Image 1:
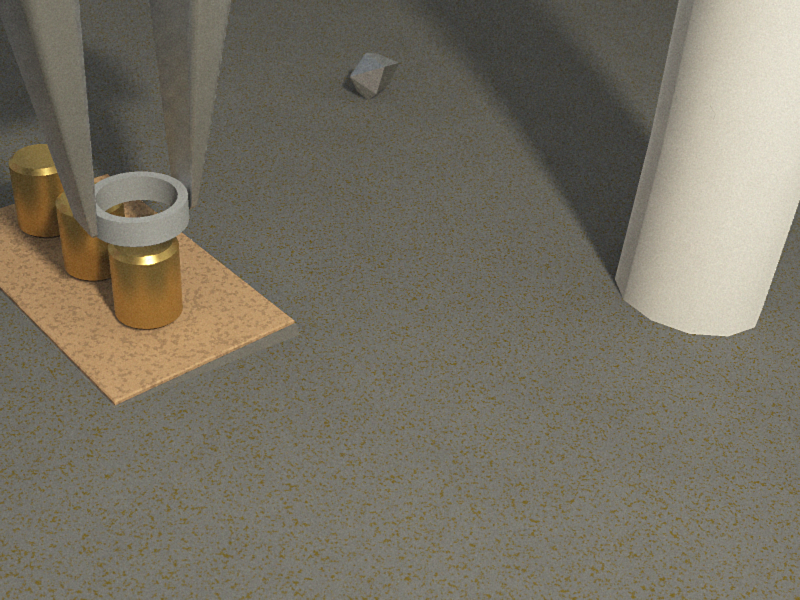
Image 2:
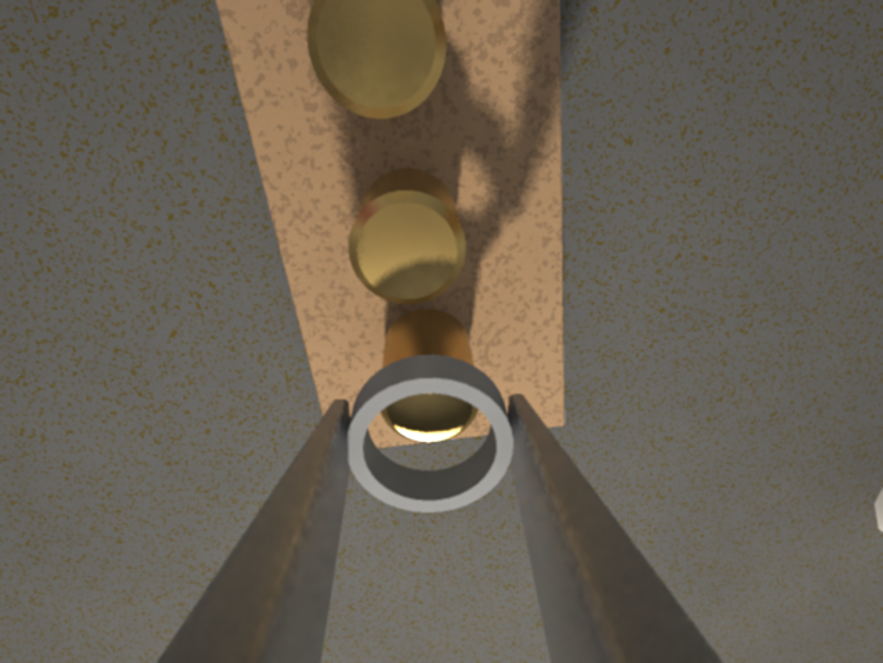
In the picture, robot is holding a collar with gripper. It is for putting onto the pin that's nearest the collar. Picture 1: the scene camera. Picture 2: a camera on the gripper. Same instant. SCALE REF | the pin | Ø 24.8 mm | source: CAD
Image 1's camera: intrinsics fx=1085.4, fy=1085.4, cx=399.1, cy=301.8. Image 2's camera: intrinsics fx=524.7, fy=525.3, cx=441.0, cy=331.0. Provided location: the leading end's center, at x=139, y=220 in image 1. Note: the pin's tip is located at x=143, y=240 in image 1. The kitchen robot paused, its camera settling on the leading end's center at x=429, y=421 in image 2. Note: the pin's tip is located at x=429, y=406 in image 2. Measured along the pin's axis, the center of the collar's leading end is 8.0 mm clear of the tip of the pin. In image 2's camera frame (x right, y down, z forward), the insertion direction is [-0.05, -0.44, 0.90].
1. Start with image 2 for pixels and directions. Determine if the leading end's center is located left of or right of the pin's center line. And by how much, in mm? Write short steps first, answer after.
Leading end at x=429, y=421, pin at x=429, y=406
Gap along the axis ≈ 8.0 mm
Pushed straight on, it lands at x=428, y=402
Its miss has a component of 1.1 px left
Scale that way ≈ 4.19 px/mm
Offset = 1.1 / 4.19 = 0.3 mm
Final answer: Left, 0.3 mm

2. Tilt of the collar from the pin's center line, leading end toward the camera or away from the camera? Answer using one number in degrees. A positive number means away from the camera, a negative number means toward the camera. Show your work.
If it were straight, the collar would be seen about 36° from end-on
It's seen about 36° from end-on
Its rear end leans 36 - 36 = 0°
Final answer: 0

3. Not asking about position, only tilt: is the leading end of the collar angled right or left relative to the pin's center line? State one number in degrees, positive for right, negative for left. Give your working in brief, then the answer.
Leading end at x=429, y=421
10 mm back along its center line: x=430, y=450
If it were straight, that would be at x=430, y=450
The difference has a component of 0.5 px left
At about 4.82 px/mm, that's 0.5 / 4.82 = 0.1 mm
Its rear end leans asin(0.1 / 10) = 1° that way, so its leading end points right
Final answer: 1

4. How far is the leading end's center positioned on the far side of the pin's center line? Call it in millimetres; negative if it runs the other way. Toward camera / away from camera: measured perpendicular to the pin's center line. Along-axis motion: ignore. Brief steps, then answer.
Image 2: leading end at x=429, y=421, pin at x=429, y=406
Image 1: leading end at x=139, y=220, pin at x=143, y=240
Let g be the gap along the axis, d the offset away from image 2's camera, and s the offset to the right in image 2
s ≈ -0.3 mm
In image 2 it looks 3.5 mm out along the axis: 0.56 g + 0.83 d = 3.5
In image 1 it looks 7.2 mm out along the axis: 0.84 g - 0.49 d + 0.22 s = 7.2
Solving: g = 8.0 mm, d = -1.2 mm
Final answer: -1.2

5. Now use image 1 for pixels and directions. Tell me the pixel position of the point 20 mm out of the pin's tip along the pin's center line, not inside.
x=139, y=192

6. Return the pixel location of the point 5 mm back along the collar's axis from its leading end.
x=138, y=208

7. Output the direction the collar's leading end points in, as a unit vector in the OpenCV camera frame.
[-0.06, 0.80, 0.59]

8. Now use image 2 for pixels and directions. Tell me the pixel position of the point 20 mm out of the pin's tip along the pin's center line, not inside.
x=432, y=461

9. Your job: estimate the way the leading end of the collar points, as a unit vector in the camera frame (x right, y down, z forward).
[-0.04, -0.44, 0.90]

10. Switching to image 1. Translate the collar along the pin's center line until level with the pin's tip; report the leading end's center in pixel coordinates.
x=141, y=239

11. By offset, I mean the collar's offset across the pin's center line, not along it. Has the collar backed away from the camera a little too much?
Yes

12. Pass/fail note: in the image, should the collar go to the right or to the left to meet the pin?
To the right
